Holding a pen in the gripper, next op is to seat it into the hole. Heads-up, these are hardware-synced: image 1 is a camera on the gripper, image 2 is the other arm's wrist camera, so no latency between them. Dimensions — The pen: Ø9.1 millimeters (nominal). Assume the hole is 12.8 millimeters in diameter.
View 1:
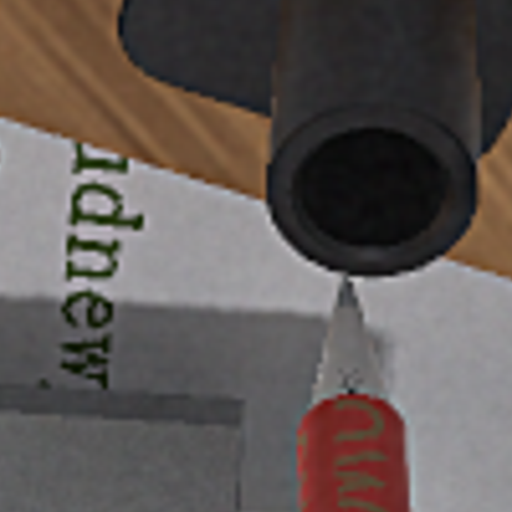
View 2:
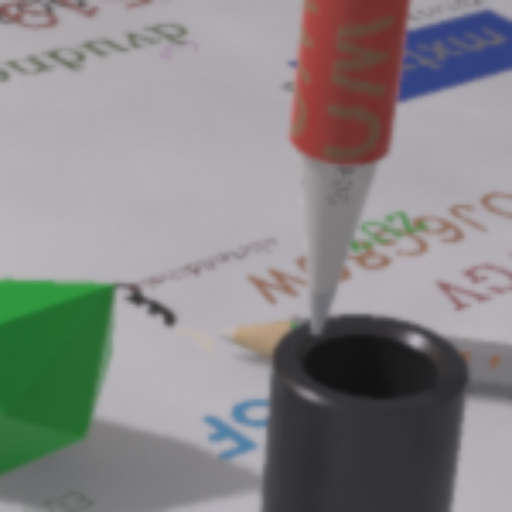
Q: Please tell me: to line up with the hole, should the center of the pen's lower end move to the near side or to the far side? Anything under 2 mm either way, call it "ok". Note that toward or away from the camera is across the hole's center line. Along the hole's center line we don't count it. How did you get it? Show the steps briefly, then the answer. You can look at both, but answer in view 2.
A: View 2: leading end at (316, 332), hole at (371, 360)
View 1: leading end at (346, 281), hole at (372, 195)
Let g be the gap along the axis, d the offset away from view 2's camera, and s the offset to the right in view 2
s ≈ -5.3 mm
In view 2 it looks 2.0 mm out along the axis: 0.87 g + 0.49 d + 0.01 s = 2.0
In view 1 it looks 7.4 mm out along the axis: 0.59 g - 0.64 d - 0.49 s = 7.4
Solving: g = 4.3 mm, d = -3.5 mm
Answer: far side
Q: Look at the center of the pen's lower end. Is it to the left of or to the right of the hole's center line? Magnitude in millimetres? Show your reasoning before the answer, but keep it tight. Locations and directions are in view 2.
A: Leading end at (316, 332), hole at (371, 360)
Gap along the axis ≈ 4.3 mm
Pushed straight in, it lands at (313, 373)
Its miss has a component of 56.8 px left
Scale that way ≈ 10.63 px/mm
Offset = 56.8 / 10.63 = 5.3 mm
Answer: 5.3 mm left
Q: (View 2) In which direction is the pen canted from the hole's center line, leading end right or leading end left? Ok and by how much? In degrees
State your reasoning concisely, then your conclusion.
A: Leading end at (316, 332)
20 mm back along its center line: (340, 138)
If it were straight, that would be at (334, 133)
The difference has a component of 6.9 px right
At about 11.4 px/mm, that's 6.9 / 11.4 = 0.6 mm
Its tail end leans asin(0.6 / 20) = 2° that way, so its leading end points left
Answer: 2 deg left
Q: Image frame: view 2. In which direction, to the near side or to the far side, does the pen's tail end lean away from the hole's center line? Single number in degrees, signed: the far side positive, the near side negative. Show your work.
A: Leading end at (316, 332)
20 mm back along its center line: (340, 138)
If it were straight, that would be at (334, 133)
The difference has a component of 4.0 px to the near side
At about 4.75 px/mm, that's 4.0 / 4.75 = 0.8 mm
Its tail end leans asin(0.8 / 20) = 2° that way, so its leading end points to the far side
Answer: -2
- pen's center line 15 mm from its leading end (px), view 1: (350, 395)
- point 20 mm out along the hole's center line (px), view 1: (368, 343)
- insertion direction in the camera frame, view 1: [0.05, -0.75, 0.65]
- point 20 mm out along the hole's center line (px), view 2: (391, 167)
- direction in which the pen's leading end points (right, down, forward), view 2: [-0.13, 0.79, 0.59]
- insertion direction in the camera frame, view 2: [-0.11, 0.82, 0.56]
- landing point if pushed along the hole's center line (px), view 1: (347, 250)
